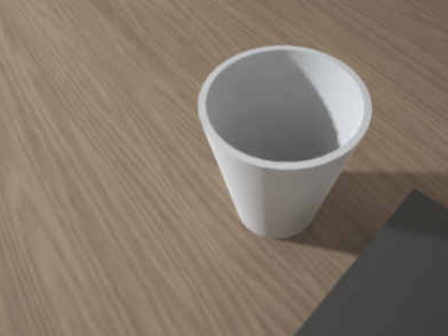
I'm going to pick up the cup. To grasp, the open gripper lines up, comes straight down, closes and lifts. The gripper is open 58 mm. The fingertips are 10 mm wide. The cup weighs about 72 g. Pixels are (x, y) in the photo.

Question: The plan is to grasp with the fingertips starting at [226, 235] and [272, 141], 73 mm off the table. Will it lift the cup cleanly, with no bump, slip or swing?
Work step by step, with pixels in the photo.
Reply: Way in: clear.
The fingers overlap it by 22 mm from their tips.
Width at the pads: 6 mm
Once gripped, the pads press on it about 5° from head-on.
Weight: about 72 g
Center of mass: [279, 164], 38 mm horizontally from the middle of where it's gripped
The pads can hold that.
Answer: Yes.
